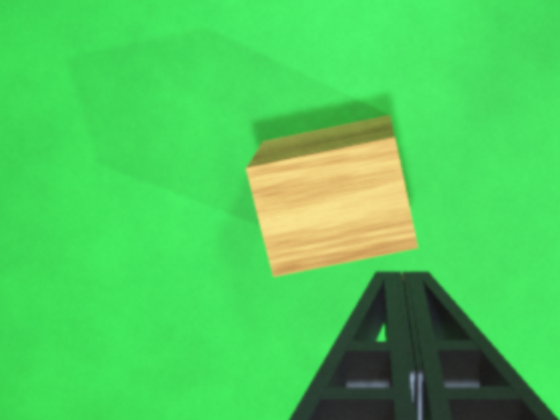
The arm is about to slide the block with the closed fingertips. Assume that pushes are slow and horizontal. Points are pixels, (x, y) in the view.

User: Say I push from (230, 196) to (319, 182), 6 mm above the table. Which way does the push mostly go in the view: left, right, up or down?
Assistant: right

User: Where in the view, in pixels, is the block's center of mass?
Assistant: (335, 191)

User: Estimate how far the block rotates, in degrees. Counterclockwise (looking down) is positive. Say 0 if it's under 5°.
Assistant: 0
